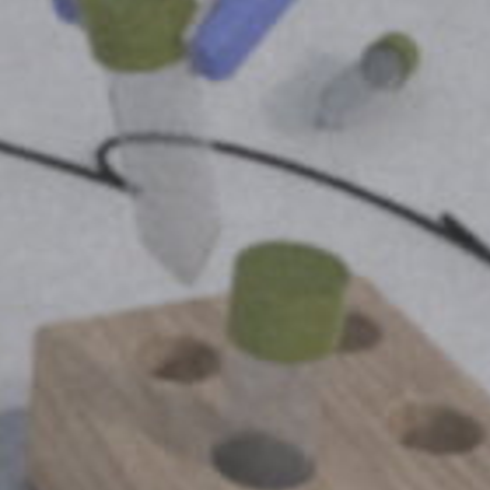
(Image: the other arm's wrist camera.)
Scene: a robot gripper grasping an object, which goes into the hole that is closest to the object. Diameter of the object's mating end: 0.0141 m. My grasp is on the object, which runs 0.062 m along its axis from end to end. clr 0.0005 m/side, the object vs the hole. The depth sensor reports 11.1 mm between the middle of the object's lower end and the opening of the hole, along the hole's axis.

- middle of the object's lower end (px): x=189, y=279
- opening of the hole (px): x=177, y=355
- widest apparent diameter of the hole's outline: 88 px
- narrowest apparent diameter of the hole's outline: 47 px
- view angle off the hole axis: 57.1°
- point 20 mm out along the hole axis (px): x=189, y=253
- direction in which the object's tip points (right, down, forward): [0.23, 0.66, 0.71]
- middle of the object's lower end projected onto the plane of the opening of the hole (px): x=182, y=334
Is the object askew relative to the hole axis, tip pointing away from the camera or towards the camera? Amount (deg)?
away, 15.0°
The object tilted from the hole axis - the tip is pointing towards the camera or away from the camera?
away
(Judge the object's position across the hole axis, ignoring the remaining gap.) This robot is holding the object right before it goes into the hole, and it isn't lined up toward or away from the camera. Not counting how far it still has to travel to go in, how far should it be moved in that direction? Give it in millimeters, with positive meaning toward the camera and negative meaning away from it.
+7.0 mm
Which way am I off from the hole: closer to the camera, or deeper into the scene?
Deeper into the scene.
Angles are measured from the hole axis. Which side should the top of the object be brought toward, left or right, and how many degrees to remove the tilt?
Right, 11.9°
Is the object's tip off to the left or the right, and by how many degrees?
The right, 11.9°
